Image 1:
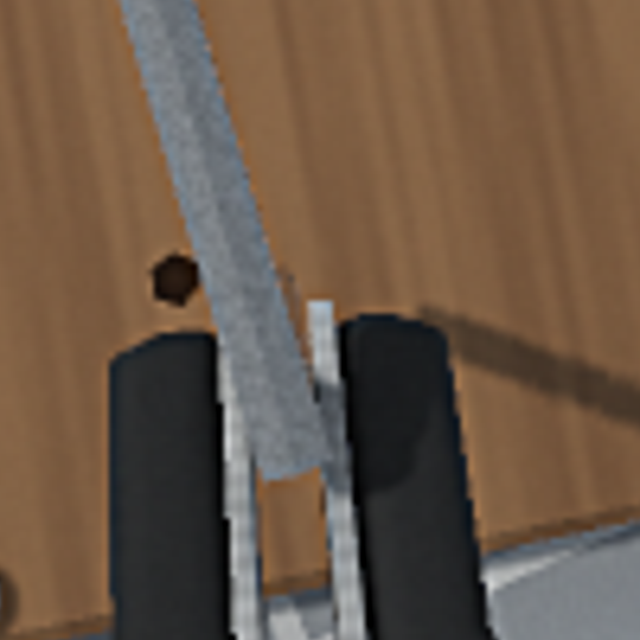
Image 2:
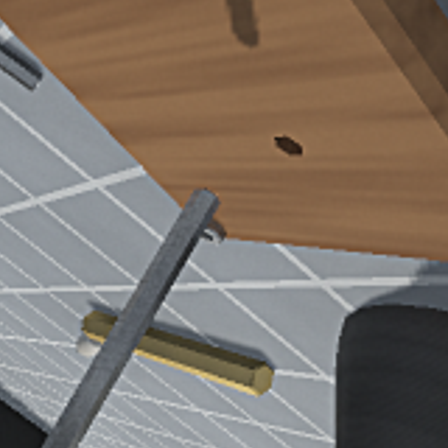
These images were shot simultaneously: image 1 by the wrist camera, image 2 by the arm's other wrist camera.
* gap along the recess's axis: 1.5 cm
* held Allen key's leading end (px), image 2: (208, 194)
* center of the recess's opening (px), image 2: (288, 146)
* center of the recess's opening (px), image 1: (176, 279)
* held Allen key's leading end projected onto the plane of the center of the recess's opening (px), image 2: (263, 111)
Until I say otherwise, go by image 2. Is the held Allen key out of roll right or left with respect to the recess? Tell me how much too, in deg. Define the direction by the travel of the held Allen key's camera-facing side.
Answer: Hard to tell from this view: probably between 30.0 degrees left and 2.0 degrees right. I'd look again from closer, or from another side.
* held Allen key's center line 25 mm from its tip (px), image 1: (276, 323)
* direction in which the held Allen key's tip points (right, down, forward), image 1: [-0.03, 0.11, 0.99]
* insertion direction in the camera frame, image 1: [-0.08, 0.12, 0.99]
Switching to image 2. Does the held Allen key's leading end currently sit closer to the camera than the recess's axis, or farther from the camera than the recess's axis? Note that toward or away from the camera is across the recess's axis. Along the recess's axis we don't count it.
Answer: closer
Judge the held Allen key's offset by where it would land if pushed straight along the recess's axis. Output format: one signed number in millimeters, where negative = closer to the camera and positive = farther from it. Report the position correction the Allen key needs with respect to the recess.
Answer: 5
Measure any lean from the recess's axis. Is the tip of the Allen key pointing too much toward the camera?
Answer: Yes
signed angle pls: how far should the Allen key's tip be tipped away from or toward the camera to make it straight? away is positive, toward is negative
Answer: +1.9°
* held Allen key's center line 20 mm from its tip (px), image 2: (134, 319)
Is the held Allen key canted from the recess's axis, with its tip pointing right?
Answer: no
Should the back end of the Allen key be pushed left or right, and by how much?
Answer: Left, 2.6°
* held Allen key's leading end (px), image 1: (273, 286)
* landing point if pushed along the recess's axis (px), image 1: (262, 270)
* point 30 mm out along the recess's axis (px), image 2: (178, 317)
